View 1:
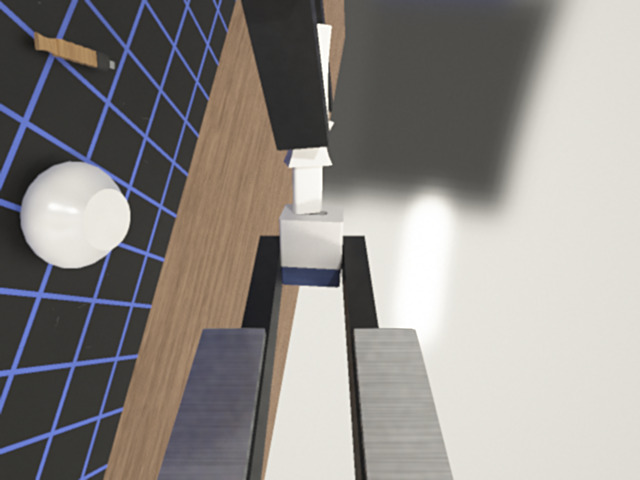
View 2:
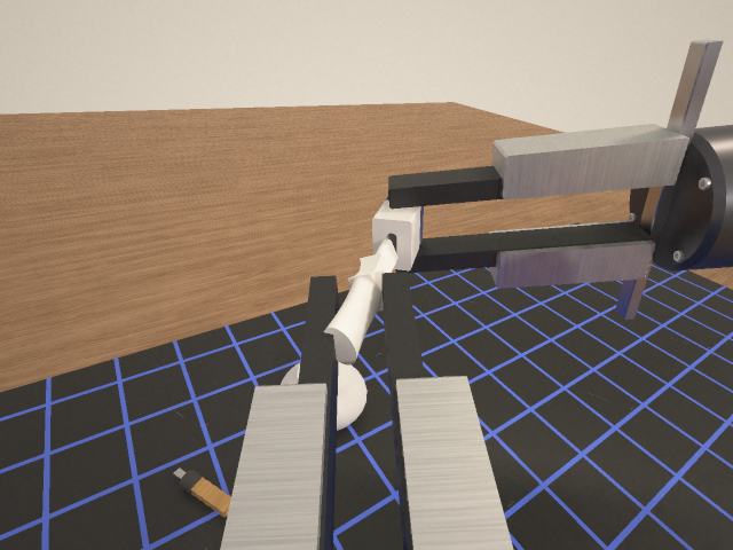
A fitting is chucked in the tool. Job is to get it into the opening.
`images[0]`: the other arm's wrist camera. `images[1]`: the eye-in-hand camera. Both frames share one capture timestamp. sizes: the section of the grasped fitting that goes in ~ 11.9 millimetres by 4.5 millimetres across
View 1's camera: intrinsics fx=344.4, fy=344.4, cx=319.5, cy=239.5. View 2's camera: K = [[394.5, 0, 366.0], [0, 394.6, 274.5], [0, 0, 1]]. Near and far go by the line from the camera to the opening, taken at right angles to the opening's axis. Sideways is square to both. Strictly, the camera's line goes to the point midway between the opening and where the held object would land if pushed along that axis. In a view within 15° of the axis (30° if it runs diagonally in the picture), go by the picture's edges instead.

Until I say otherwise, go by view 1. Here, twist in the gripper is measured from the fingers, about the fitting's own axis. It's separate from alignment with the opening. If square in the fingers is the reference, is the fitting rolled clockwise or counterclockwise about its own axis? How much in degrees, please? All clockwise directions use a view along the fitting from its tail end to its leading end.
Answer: Counterclockwise, 21°

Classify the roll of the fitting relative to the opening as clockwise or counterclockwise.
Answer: Counterclockwise

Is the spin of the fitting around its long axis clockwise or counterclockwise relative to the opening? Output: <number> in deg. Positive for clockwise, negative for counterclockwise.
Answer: -21

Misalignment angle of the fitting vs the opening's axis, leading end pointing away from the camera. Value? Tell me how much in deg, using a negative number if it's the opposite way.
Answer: 0

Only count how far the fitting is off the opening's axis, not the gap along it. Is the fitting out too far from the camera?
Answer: Yes

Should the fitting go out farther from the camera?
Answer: No

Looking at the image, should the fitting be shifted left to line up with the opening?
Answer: No
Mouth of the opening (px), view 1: (312, 212)
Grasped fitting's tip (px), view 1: (307, 211)
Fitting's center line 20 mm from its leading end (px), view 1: (307, 163)
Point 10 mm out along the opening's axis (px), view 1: (313, 189)
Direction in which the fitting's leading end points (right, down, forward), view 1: [-0.02, 0.90, 0.44]
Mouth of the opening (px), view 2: (391, 245)
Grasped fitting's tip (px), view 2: (390, 249)
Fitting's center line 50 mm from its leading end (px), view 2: (355, 316)
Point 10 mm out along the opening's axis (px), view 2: (386, 256)
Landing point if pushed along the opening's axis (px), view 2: (390, 249)
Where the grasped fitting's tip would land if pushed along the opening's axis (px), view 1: (307, 211)
